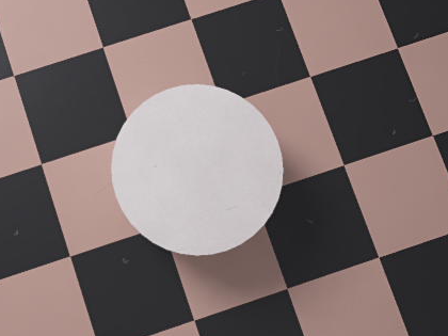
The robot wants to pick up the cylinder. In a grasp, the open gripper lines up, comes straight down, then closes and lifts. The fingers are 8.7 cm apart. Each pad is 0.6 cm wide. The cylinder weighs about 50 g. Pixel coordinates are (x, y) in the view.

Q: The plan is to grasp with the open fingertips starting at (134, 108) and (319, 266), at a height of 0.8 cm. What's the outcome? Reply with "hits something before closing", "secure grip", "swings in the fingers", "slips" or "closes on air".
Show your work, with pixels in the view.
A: Way in: clear.
The fingers overlap it by 1.3 cm from their tips.
Width at the pads: 5.7 cm
Once gripped, the pads press on it head-on.
Weight: about 50 g
Center of mass: (193, 171), 0.4 cm horizontally from the middle of where it's gripped
The pads can hold that.
Answer: secure grip
